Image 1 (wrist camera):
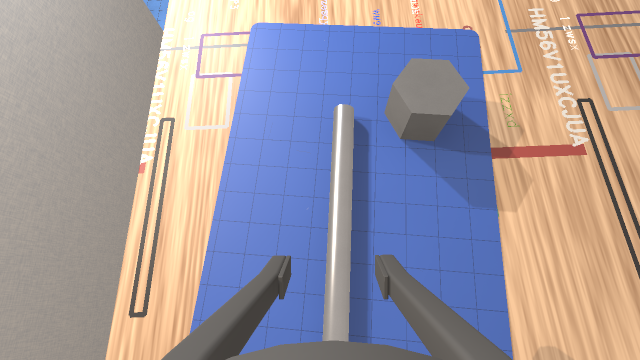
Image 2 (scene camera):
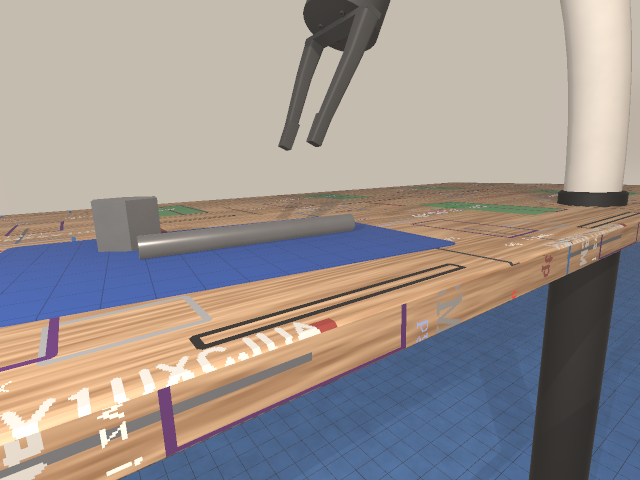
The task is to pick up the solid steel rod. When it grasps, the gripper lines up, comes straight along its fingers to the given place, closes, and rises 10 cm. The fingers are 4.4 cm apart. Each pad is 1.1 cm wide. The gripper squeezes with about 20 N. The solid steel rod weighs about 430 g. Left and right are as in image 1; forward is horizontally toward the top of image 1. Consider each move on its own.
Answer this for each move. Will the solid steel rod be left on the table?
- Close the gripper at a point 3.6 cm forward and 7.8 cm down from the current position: No.
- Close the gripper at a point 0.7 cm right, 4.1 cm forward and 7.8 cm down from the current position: No.
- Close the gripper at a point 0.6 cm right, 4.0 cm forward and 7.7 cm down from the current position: No.
